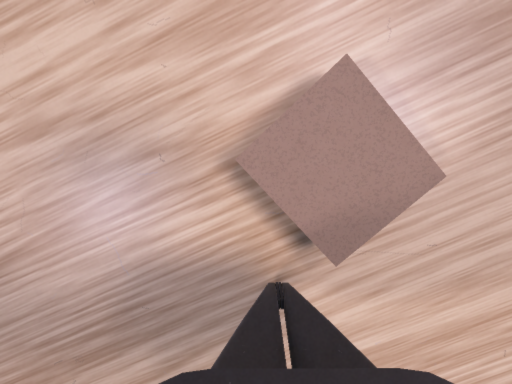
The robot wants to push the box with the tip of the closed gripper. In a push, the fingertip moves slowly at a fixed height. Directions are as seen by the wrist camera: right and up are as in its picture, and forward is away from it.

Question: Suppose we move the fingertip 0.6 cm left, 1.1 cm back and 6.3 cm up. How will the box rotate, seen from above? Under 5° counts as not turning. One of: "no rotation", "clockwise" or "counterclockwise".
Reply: clockwise

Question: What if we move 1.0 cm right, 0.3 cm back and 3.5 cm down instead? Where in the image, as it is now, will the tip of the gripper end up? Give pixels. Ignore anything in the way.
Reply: (297, 352)

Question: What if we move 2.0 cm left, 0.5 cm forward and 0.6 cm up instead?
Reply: (242, 272)
